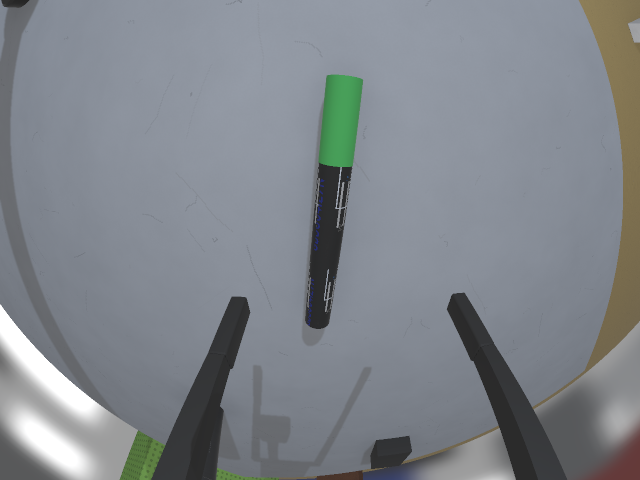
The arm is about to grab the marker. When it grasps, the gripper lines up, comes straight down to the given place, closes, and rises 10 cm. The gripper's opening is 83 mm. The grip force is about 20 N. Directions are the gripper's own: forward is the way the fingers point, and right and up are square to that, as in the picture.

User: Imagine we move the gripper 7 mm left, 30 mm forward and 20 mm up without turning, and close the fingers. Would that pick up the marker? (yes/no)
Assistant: no

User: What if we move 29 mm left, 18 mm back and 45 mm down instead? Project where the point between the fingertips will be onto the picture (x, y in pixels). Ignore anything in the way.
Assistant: [286, 398]

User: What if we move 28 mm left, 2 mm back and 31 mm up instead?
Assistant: [272, 239]

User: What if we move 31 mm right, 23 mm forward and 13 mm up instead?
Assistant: [417, 248]

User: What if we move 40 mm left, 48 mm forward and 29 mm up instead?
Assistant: [268, 197]

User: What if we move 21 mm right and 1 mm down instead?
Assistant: [402, 307]

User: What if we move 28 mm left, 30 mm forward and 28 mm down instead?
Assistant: [293, 307]

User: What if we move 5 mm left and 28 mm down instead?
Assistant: [336, 350]

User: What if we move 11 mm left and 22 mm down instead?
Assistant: [324, 341]
